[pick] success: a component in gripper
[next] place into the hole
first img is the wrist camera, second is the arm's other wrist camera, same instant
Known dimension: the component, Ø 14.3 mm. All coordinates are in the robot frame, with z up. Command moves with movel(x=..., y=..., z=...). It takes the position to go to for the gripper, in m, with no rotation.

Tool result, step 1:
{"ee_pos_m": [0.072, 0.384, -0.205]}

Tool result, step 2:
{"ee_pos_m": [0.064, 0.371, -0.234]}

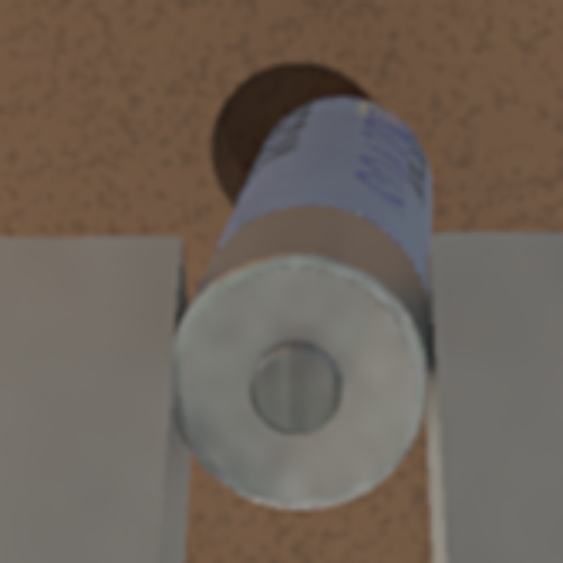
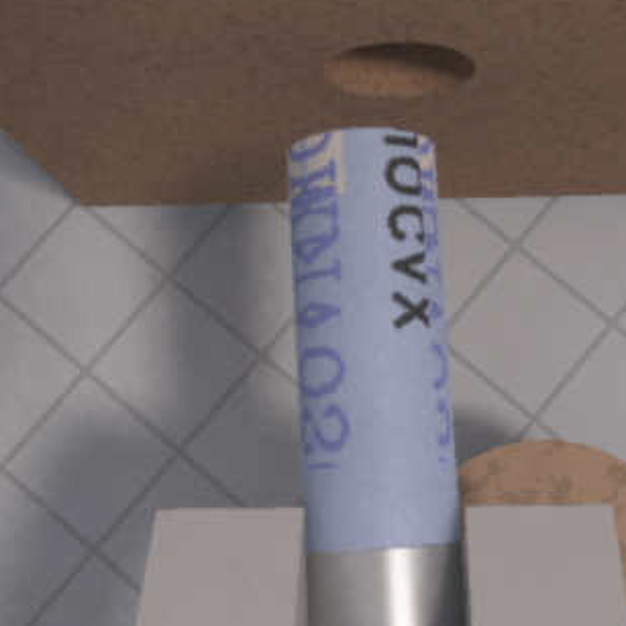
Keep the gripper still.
movel(x=0.064, y=0.371, z=-0.234)
